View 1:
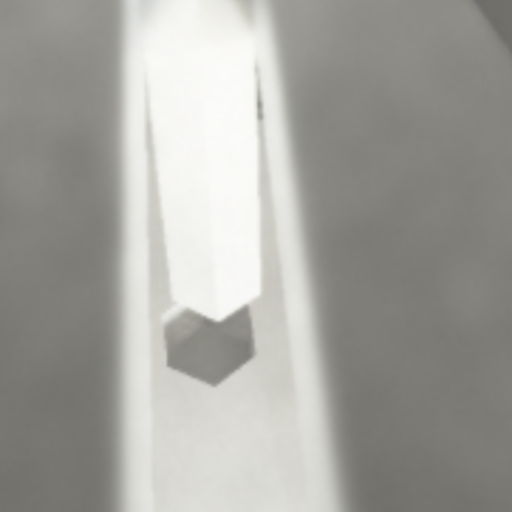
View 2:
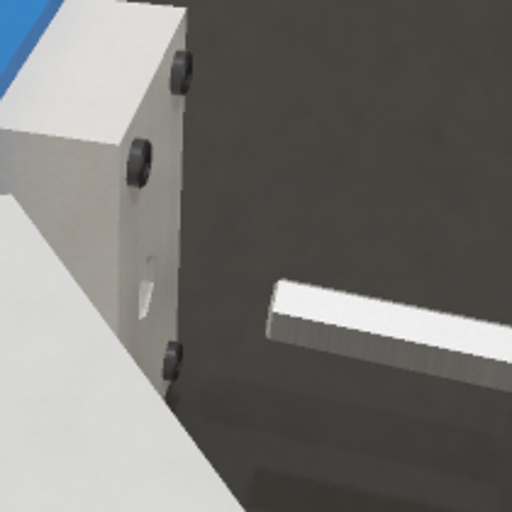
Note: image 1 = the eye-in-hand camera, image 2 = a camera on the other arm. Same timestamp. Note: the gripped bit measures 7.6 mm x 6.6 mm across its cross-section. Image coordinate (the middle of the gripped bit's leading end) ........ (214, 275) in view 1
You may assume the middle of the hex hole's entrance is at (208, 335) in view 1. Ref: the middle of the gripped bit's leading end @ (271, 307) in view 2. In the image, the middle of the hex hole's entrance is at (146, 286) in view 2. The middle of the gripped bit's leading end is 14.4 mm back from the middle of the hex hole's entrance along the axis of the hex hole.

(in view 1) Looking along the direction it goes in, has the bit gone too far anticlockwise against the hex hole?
No
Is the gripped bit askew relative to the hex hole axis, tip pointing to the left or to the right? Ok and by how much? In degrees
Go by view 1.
Right, 1 degree
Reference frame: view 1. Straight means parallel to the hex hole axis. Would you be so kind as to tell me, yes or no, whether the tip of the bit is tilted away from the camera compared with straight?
No
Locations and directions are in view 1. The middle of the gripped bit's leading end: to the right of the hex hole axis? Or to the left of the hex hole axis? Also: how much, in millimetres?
Right, 0.7 mm
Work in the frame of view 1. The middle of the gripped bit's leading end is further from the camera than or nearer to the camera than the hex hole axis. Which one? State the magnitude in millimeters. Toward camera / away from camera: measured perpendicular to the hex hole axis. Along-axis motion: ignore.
Nearer, 0.6 mm
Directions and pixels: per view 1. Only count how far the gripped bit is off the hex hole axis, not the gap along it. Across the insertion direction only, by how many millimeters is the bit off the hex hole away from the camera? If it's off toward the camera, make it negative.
-0.6 mm
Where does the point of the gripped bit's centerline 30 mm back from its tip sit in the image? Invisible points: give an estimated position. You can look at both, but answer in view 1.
(200, 66)
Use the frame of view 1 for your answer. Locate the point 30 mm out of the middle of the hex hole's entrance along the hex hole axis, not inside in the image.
(199, 179)
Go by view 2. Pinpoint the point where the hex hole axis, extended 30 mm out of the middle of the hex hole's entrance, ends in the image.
(417, 334)
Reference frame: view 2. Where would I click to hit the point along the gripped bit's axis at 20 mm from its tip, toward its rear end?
(459, 347)
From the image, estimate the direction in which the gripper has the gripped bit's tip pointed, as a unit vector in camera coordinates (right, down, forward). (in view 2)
[-0.93, -0.18, 0.33]
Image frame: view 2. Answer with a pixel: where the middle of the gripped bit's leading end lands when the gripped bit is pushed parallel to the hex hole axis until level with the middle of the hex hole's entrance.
(145, 285)
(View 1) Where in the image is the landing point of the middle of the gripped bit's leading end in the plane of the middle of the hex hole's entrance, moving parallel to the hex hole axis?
(218, 342)
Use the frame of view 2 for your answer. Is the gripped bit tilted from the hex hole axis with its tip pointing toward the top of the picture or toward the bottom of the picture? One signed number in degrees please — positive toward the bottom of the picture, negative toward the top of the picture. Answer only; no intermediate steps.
-2
